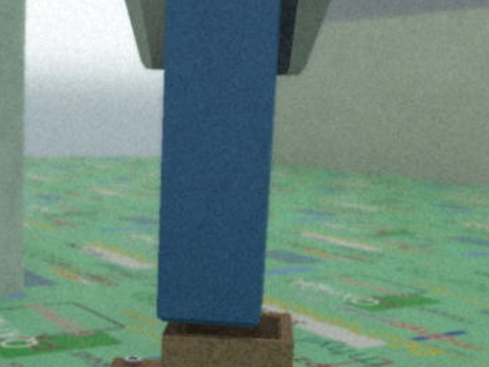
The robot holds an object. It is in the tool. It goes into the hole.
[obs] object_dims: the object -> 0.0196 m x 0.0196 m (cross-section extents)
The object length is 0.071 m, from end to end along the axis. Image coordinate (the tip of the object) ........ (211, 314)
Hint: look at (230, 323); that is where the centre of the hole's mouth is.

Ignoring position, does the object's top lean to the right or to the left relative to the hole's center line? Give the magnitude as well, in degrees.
0°
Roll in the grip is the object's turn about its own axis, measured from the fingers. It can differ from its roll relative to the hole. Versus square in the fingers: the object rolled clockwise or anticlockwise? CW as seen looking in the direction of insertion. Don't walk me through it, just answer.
clockwise
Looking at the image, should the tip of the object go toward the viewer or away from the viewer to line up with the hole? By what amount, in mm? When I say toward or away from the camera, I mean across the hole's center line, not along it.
away, 4.0 mm
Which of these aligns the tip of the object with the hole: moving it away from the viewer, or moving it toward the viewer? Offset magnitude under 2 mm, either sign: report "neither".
away
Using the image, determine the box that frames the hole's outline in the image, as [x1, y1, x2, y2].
[177, 309, 279, 338]
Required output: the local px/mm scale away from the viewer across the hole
1.2
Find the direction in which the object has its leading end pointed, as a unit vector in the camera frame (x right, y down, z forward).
[-0.03, 0.97, 0.25]
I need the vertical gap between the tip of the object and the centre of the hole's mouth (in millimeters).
2.7 mm
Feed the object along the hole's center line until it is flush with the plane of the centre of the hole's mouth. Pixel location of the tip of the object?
(211, 327)
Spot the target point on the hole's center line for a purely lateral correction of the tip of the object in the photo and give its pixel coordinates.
(230, 310)
